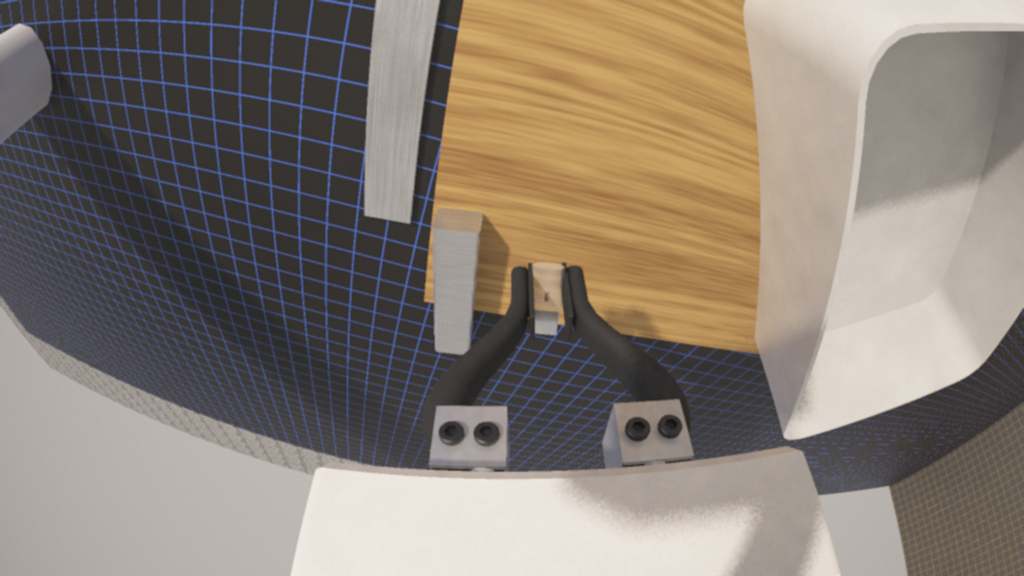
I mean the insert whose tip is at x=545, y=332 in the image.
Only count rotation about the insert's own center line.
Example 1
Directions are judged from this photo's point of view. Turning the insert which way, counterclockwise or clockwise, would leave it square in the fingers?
counterclockwise
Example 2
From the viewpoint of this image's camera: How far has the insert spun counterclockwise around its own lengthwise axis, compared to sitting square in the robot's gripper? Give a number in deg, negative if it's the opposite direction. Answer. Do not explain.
-8
